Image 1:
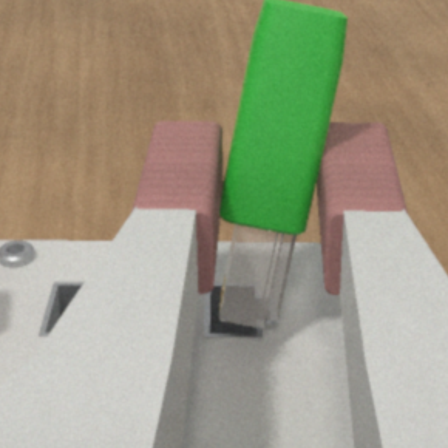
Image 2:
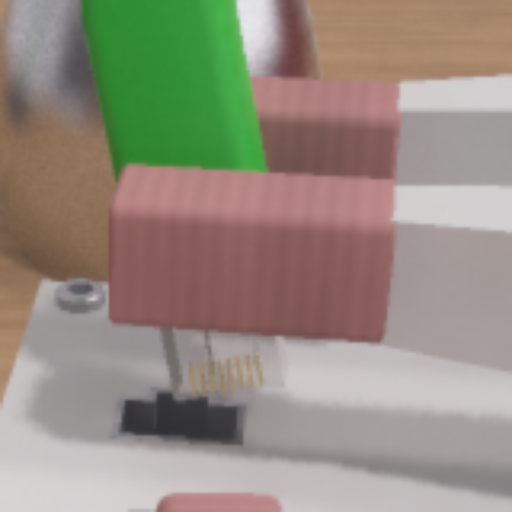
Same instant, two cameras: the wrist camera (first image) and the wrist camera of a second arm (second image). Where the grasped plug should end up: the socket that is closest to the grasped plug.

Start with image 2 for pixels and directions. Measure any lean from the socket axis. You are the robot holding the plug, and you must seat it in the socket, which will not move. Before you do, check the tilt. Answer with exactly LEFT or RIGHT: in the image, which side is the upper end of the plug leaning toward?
LEFT
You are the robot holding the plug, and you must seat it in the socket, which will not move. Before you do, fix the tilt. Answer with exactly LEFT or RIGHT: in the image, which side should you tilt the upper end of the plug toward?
RIGHT
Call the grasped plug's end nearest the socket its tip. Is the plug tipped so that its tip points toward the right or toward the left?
Its tip points toward the right.
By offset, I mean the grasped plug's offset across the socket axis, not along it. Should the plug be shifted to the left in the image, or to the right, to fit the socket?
It should be shifted to the left.
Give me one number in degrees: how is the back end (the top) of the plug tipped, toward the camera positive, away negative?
-11°
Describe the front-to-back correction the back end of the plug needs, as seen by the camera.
Leaning toward the camera
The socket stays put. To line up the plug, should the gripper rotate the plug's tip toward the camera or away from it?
Rotate the tip 11° away from the camera.
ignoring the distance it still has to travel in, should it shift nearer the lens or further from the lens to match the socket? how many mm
nearer the lens, 1.0 mm
